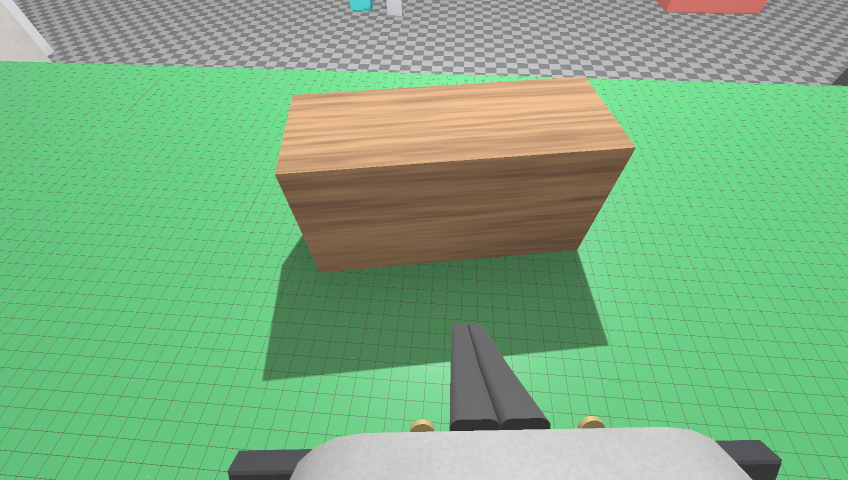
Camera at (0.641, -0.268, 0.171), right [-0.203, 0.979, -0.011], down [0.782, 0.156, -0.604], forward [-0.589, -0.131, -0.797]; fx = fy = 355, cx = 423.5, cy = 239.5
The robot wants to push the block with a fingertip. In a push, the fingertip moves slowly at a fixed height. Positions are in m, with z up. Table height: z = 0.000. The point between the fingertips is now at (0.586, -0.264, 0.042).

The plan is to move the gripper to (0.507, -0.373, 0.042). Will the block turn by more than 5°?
Yes.

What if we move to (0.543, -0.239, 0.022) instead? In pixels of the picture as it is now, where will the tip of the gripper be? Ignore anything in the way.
(526, 275)

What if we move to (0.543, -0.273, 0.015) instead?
(455, 272)

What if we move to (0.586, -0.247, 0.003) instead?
(497, 372)
